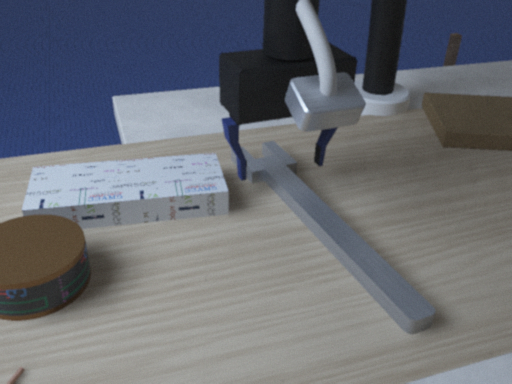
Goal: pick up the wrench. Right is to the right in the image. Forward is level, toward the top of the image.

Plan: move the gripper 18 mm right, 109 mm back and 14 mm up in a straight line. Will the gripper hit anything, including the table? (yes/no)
no
